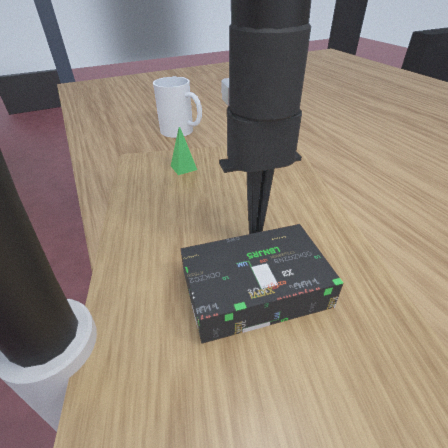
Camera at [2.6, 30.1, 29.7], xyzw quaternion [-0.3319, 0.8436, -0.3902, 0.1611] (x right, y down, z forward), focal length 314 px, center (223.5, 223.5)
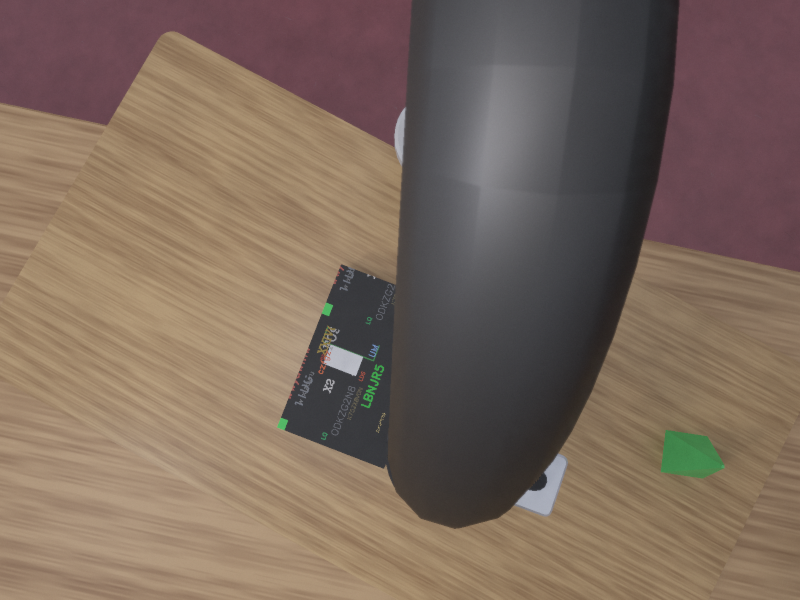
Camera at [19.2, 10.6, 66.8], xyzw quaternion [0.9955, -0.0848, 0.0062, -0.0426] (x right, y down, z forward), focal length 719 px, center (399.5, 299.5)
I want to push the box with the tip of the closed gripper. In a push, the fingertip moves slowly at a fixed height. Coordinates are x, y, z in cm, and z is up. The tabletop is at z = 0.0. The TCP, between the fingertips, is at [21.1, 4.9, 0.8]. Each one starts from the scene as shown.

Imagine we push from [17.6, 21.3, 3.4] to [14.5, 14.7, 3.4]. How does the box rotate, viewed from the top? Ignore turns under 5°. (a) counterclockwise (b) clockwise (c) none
a

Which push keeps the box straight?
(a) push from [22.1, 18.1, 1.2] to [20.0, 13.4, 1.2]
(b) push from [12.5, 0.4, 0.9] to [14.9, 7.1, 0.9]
(b)

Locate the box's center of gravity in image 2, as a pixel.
[363, 365]

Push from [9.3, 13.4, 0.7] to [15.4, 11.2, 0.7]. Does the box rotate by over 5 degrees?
No

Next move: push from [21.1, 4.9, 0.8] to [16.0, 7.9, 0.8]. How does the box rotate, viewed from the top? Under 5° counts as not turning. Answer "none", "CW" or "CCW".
CW

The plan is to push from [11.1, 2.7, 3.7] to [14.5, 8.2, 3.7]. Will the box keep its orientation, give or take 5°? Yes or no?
Yes

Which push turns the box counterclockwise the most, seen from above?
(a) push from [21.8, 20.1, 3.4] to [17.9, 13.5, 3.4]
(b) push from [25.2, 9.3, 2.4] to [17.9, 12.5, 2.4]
(b)
